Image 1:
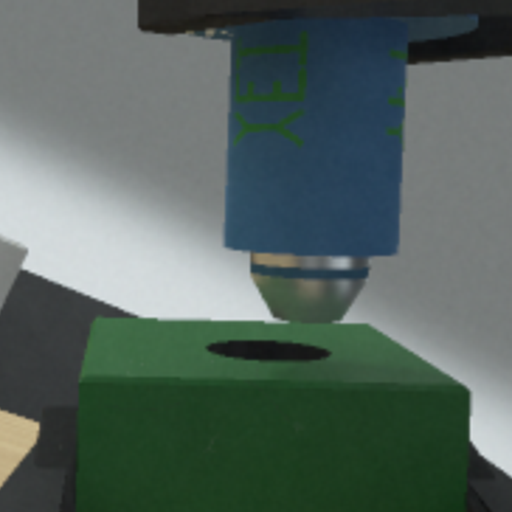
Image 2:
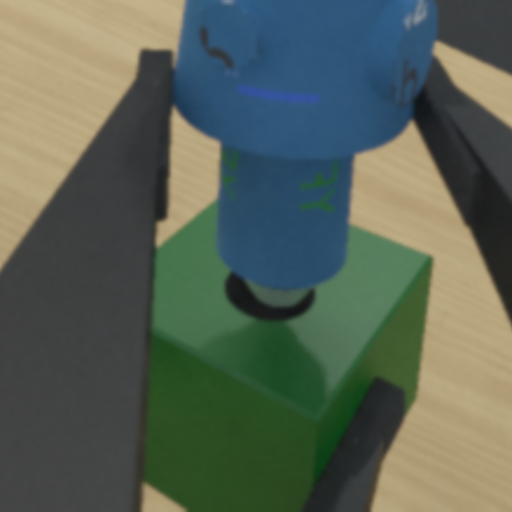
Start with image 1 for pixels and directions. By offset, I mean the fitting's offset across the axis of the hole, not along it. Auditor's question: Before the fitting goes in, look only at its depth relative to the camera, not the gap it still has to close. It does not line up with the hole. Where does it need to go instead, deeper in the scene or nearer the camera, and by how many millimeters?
Deeper in the scene, 4 mm
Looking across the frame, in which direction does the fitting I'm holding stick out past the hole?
To the right.
